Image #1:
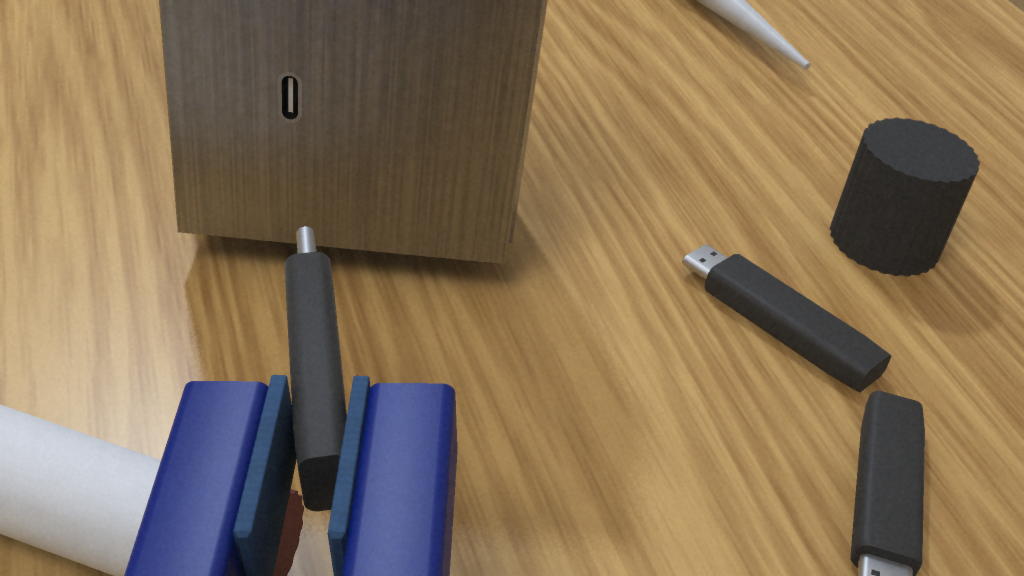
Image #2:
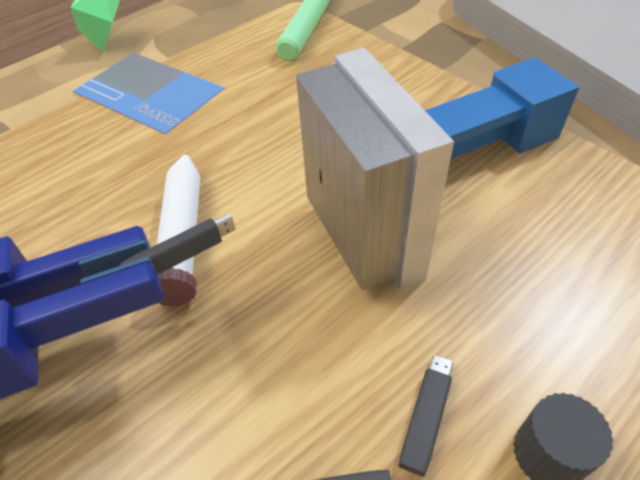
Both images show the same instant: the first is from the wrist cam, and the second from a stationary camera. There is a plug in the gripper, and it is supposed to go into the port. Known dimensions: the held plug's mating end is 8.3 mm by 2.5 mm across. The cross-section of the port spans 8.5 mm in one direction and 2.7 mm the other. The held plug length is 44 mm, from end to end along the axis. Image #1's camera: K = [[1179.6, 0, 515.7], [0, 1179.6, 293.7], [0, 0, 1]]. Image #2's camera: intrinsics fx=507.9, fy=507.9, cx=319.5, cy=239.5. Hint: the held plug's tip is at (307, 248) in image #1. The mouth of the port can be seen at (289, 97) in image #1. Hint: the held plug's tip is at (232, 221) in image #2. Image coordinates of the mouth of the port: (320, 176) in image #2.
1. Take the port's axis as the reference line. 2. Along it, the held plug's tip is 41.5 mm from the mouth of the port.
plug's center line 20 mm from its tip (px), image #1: (314, 343)
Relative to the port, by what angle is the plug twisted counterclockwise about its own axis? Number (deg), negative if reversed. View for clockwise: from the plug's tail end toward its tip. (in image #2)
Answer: 6
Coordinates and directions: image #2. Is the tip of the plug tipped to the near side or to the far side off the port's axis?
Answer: far side
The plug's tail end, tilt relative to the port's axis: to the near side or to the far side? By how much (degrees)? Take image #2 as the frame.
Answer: 8° to the near side
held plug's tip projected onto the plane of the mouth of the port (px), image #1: (342, 100)
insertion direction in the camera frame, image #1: [0.01, -0.64, 0.77]
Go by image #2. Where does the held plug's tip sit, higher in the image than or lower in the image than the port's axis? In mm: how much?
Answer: 6 mm lower
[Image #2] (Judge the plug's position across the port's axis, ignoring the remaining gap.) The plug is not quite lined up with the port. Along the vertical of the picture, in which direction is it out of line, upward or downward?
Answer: Downward
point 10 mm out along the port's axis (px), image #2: (298, 184)
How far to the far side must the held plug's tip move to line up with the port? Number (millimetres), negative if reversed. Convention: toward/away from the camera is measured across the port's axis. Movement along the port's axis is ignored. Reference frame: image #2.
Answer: 7
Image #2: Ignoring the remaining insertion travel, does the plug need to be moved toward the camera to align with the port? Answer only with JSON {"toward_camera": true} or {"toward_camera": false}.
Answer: {"toward_camera": false}
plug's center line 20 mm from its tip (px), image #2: (186, 245)
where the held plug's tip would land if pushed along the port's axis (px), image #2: (329, 189)
